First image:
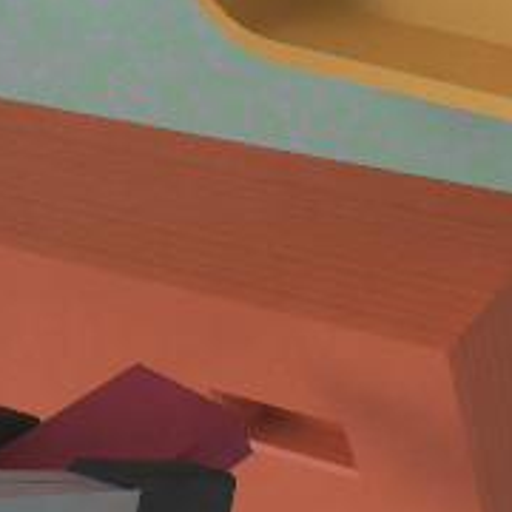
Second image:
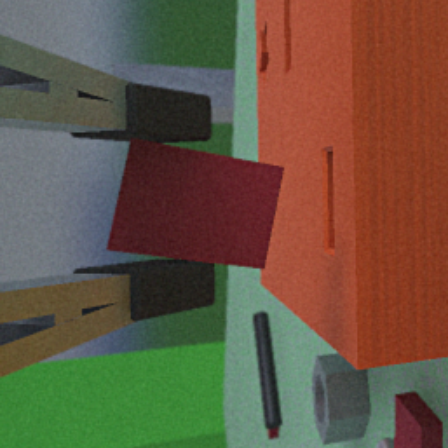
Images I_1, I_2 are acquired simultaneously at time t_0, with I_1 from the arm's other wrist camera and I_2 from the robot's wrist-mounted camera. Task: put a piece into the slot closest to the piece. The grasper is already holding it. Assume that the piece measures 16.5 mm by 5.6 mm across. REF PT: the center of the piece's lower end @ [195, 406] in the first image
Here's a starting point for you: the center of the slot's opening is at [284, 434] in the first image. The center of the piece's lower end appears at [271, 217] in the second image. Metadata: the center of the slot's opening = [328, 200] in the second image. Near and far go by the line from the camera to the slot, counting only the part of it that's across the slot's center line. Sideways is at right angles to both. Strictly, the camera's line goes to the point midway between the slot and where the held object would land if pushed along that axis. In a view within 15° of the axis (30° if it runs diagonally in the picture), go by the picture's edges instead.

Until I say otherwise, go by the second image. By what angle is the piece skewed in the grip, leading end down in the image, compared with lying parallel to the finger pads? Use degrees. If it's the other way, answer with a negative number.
12
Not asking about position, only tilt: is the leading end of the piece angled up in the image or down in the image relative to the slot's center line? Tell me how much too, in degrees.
Down, 12°
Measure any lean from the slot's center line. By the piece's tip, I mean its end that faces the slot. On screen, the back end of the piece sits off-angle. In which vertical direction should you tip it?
Down
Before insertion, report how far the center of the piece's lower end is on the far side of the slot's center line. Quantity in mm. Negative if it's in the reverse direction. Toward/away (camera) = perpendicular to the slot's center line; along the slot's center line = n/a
-15.2
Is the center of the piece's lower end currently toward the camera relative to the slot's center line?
Yes
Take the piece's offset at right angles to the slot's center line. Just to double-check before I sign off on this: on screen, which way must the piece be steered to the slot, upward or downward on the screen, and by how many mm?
Upward, 2.7 mm
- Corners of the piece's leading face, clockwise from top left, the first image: [138, 361], [237, 412], [254, 452], [157, 401]
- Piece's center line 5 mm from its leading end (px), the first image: [157, 432]
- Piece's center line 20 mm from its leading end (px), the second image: [130, 195]
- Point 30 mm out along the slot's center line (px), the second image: [145, 204]
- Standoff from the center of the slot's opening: 12.1 mm
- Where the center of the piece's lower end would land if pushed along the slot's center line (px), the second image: [347, 215]
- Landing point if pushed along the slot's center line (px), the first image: [264, 342]
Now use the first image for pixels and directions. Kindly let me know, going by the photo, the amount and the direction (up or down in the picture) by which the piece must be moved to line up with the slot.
Down, 9.2 mm
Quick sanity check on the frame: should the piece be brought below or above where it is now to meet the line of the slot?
Below
